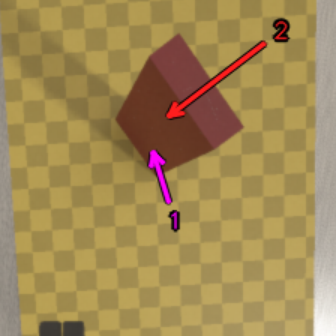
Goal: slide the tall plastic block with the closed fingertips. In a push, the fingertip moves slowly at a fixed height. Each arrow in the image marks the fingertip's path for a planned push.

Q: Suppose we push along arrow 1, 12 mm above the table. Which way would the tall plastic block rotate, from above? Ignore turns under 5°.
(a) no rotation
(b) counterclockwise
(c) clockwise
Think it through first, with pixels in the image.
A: The push goes from [168, 201] to [153, 152].
In the image, it goes mostly up.
The center of mass is at [164, 122]. Projected to the push's height, it's at [148, 137].
The push's line passes through the center of mass.
Pushing up, through the center of mass, slides it with almost no turn.
Answer: a
